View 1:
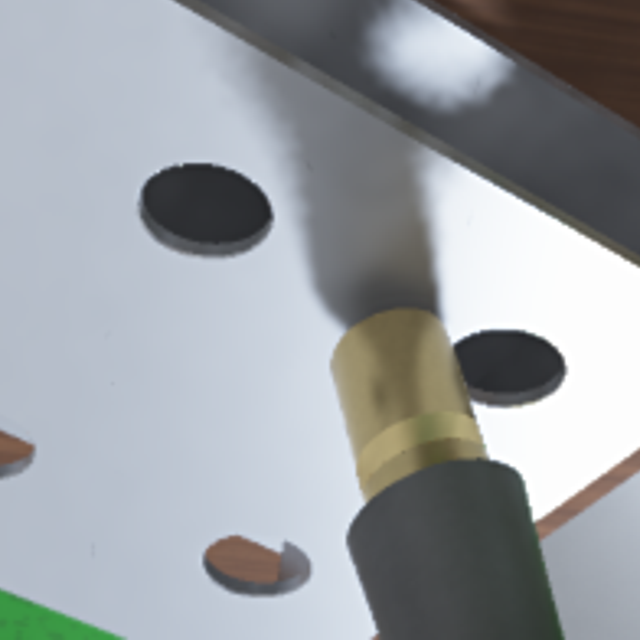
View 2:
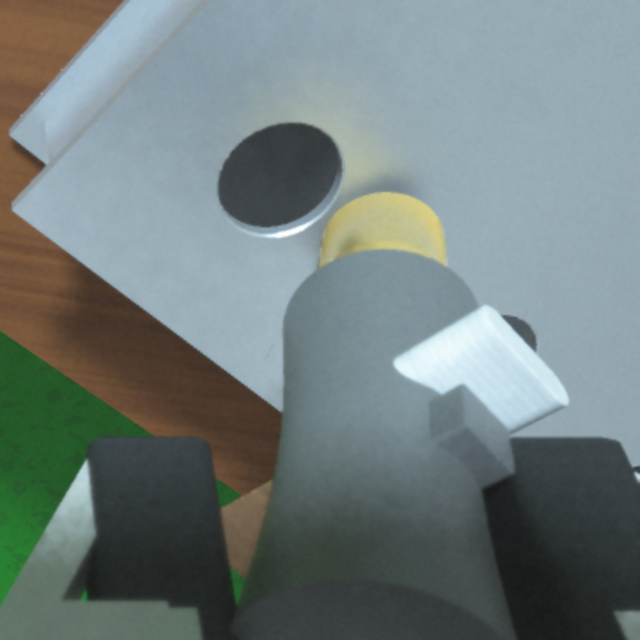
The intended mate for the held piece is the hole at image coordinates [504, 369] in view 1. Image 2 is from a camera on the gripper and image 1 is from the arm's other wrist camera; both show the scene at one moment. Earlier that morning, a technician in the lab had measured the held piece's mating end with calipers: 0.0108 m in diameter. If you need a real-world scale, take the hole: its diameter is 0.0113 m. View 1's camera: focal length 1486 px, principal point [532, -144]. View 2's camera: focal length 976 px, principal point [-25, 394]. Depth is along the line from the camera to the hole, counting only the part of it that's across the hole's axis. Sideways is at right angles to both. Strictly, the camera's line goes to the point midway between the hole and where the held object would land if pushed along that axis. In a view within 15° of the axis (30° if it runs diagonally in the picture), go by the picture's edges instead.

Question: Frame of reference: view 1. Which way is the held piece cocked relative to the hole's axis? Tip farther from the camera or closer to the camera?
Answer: Closer

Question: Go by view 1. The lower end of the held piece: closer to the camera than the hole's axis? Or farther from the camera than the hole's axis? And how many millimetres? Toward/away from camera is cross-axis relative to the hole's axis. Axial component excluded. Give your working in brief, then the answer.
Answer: View 1: tip at [388, 346], hole at [504, 369]
View 2: tip at [381, 243], hole at [280, 181]
Let g be the gap along the axis, d the offset away from view 1's camera, and s the offset to the right in view 1
s ≈ -10.6 mm
In view 1 it looks -1.7 mm out along the axis: 0.79 g + 0.61 d + 0.03 s = -1.7
In view 2 it looks 9.6 mm out along the axis: 0.52 g - 0.68 d - 0.52 s = 9.6
Solving: g = 1.8 mm, d = -4.6 mm
So: 4.6 mm closer

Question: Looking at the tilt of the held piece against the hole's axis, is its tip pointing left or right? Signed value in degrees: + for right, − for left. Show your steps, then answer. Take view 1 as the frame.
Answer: Tip at [388, 346]
20 mm back along its center line: [449, 555]
If it were straight, that would be at [366, 559]
The difference has a component of 82.5 px right
At about 12.79 px/mm, that's 82.5 / 12.79 = 6.5 mm
Its back end leans asin(6.5 / 20) = 19° that way, so its tip points left
So: -19

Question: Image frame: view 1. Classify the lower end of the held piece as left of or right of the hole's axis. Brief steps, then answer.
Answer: Tip at [388, 346], hole at [504, 369]
Gap along the axis ≈ 1.8 mm
Pushed straight in, it lands at [390, 330]
Its miss has a component of 116.5 px left
Scale that way ≈ 11.0 px/mm
Offset = 116.5 / 11.0 = 10.6 mm
So: Left
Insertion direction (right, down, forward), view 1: [0.01, -0.55, 0.83]
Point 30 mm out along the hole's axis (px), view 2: [379, 384]
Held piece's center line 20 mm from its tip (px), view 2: [378, 354]
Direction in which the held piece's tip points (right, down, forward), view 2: [0.33, -0.55, 0.76]
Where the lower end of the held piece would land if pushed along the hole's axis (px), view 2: [375, 233]

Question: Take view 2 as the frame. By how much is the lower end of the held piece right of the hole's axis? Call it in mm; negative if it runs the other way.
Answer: 5.1
